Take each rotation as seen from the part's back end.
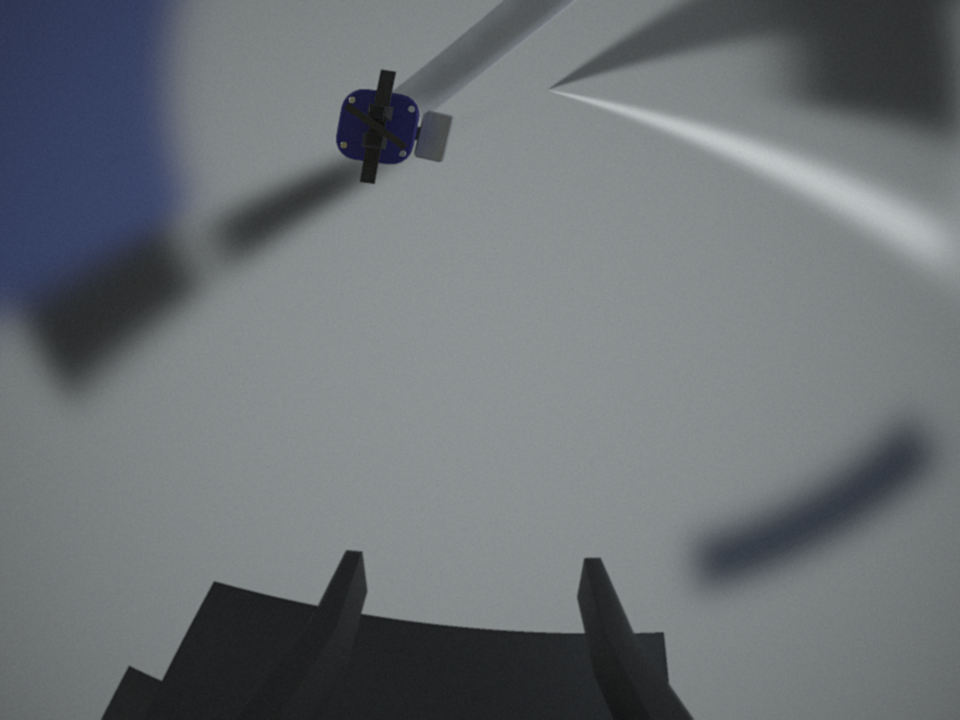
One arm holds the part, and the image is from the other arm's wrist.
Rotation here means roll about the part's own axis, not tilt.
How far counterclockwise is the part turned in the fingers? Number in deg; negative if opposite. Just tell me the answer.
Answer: 27
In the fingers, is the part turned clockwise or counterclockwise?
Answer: counterclockwise
